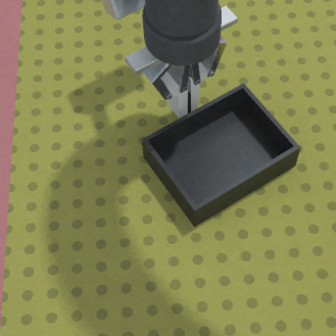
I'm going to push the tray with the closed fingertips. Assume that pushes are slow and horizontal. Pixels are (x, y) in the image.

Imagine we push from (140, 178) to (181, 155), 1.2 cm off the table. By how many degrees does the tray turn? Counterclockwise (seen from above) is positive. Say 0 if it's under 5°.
-6
